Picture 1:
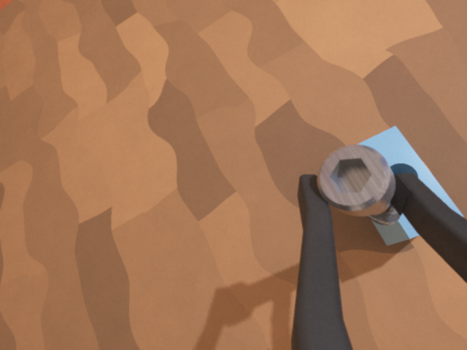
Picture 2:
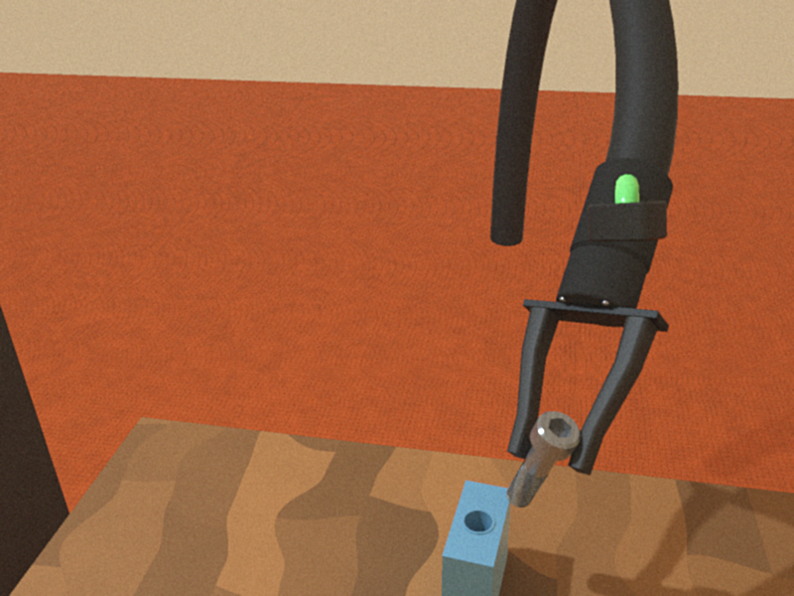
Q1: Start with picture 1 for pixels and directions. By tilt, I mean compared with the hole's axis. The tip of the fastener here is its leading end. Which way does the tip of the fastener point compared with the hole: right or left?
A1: Right

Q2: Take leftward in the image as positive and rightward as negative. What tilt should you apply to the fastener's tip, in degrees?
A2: 19°

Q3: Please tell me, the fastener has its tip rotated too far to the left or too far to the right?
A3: Too far to the right.

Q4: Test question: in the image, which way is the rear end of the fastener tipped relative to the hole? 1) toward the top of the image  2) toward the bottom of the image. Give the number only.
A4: 1

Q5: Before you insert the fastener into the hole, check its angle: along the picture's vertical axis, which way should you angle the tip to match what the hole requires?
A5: Up

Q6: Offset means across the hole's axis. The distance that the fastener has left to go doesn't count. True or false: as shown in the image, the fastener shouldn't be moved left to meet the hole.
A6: True

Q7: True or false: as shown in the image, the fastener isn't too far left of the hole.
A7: False

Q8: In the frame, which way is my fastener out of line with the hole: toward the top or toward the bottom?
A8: bottom

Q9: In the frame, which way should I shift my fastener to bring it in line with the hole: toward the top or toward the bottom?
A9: top
